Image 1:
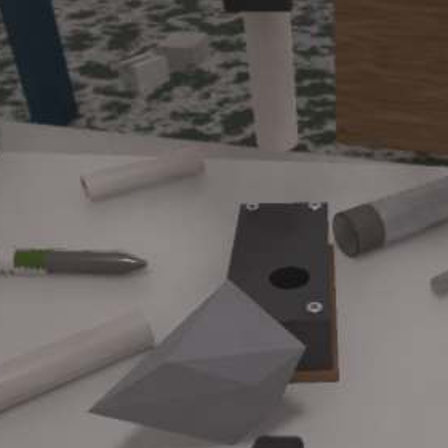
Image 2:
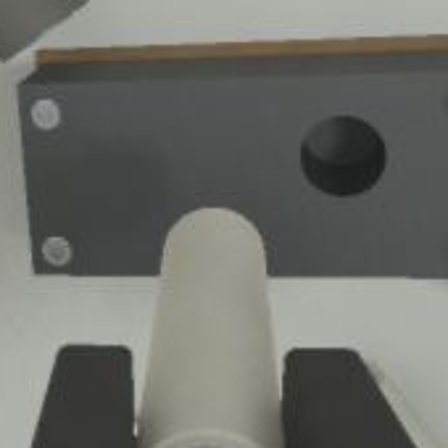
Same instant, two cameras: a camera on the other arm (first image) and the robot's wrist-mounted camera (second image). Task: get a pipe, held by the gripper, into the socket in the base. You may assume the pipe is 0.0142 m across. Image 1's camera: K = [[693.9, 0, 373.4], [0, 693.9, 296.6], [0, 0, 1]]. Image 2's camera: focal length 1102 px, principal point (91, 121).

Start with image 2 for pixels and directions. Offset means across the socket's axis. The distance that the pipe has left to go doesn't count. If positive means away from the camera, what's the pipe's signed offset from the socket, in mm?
+4.5 mm
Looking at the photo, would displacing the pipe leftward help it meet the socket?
No
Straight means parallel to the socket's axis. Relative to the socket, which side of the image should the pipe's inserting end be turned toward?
Right
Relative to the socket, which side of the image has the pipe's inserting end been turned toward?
Left
